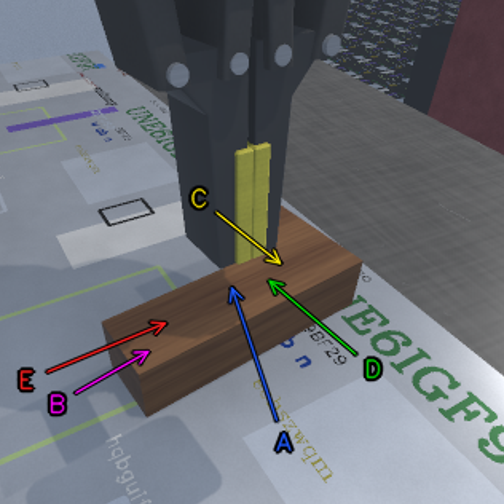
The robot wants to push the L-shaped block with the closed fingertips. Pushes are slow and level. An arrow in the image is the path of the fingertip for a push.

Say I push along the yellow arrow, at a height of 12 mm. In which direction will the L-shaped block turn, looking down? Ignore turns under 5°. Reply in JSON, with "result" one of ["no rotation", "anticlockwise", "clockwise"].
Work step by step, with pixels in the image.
The push goes from (216, 212) to (279, 263).
In the image, it goes mostly right.
The center of mass is at (247, 292).
The push's line passes above the center of mass.
Pushing right, above the center of mass, turns it clockwise.
Answer: {"result": "clockwise"}
